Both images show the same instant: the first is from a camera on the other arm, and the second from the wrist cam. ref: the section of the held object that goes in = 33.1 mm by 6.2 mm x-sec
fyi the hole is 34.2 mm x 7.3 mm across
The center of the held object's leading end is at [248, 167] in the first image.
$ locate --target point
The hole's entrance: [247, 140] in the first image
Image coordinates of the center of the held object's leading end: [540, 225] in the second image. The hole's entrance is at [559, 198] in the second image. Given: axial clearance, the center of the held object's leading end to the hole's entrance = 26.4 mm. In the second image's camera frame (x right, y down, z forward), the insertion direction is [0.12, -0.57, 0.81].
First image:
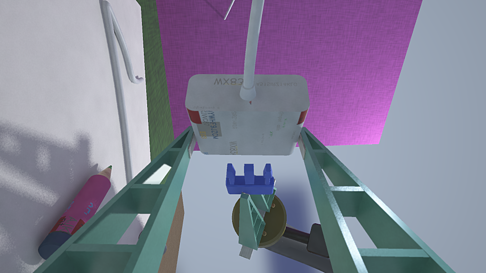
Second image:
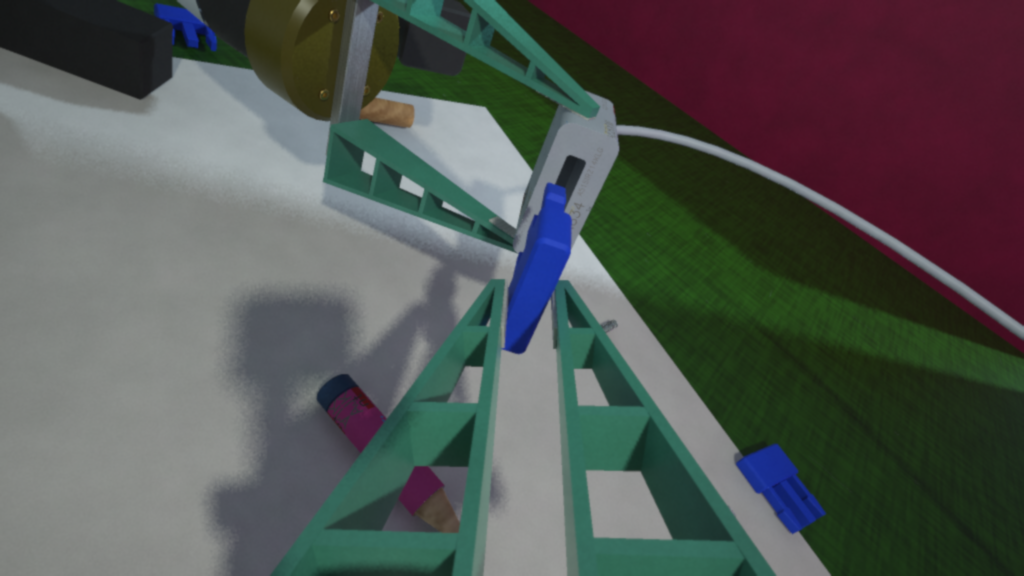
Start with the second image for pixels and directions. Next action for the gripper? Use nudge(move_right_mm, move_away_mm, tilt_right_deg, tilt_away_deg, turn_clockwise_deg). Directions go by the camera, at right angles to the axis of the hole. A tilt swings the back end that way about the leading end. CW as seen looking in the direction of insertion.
nudge(5.4, 2.7, -1, 2, 0)
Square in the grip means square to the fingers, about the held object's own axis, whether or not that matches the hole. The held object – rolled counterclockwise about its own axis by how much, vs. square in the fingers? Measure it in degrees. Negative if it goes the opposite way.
-19.0
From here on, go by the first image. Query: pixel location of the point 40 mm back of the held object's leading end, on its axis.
[250, 187]
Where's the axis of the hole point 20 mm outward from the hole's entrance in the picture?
[247, 155]
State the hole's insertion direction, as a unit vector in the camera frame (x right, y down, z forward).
[-0.01, -0.51, -0.86]
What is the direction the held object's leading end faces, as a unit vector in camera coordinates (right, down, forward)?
[-0.05, -0.51, -0.86]
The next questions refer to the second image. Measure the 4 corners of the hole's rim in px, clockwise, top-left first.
[567, 153], [587, 161], [551, 239], [533, 233]
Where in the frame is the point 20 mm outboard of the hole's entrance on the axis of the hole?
[556, 225]
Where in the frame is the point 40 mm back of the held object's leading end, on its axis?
[531, 293]
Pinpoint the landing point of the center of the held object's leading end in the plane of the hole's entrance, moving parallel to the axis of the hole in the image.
[545, 190]
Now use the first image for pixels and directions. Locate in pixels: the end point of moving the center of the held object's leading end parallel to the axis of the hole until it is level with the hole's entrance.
[249, 149]
